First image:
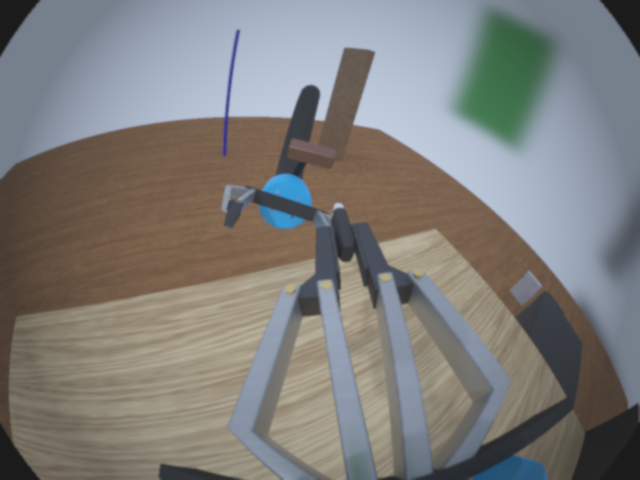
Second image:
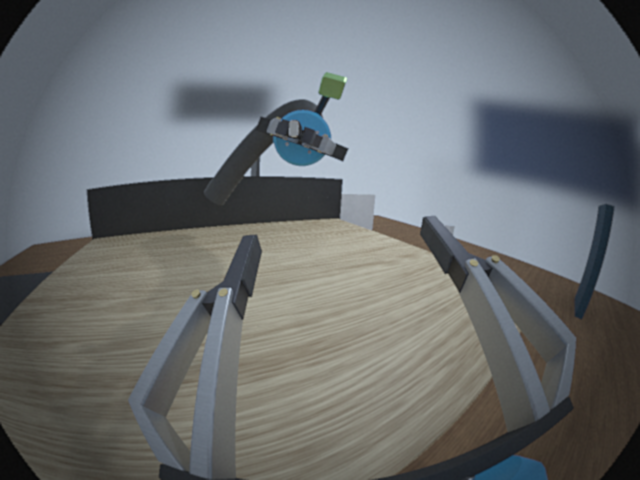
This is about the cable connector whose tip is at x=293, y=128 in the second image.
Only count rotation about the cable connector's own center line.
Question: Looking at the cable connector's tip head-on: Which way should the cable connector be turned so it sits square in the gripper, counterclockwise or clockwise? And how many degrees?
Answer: 18° clockwise

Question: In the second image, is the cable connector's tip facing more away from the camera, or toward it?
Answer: toward
